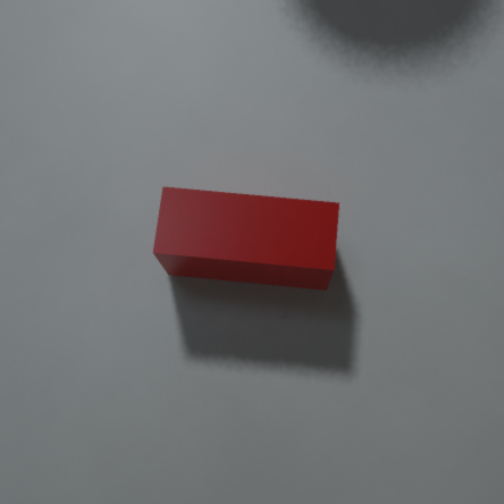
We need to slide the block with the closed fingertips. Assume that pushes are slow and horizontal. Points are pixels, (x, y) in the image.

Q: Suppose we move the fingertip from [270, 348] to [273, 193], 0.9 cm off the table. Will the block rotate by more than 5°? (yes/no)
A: yes
